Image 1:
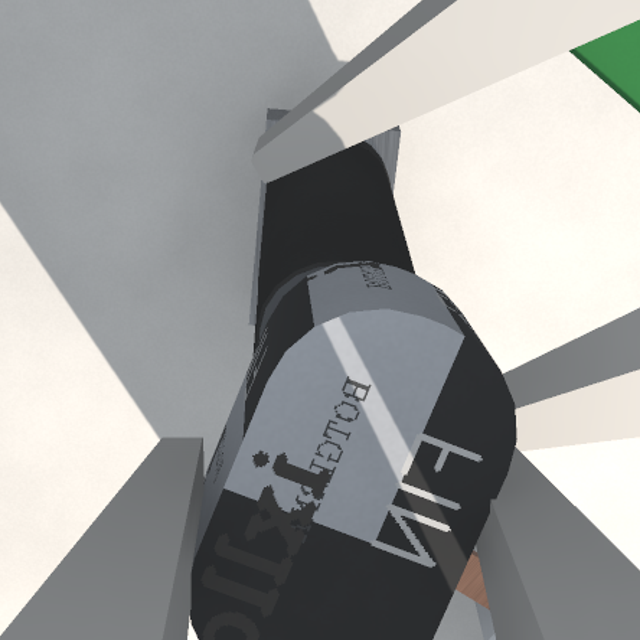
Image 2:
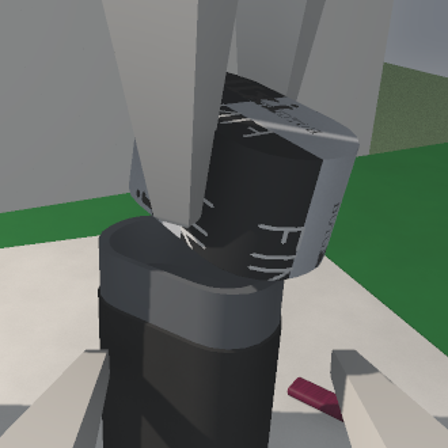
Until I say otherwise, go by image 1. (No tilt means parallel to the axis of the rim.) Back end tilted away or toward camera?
toward
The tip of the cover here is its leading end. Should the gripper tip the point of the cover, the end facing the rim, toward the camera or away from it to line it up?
Toward the camera
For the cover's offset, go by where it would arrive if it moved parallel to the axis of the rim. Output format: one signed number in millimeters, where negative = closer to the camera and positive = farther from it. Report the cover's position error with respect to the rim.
-8.4
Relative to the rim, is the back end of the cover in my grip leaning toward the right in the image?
Yes
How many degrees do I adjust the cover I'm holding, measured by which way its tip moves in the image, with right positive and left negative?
2°
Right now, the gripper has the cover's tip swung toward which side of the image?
Left
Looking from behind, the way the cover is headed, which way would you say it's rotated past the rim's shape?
Clockwise.
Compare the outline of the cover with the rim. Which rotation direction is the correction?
Counterclockwise
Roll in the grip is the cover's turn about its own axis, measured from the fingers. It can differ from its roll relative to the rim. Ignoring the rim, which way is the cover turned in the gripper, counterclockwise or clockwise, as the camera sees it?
It's turned clockwise in the gripper.
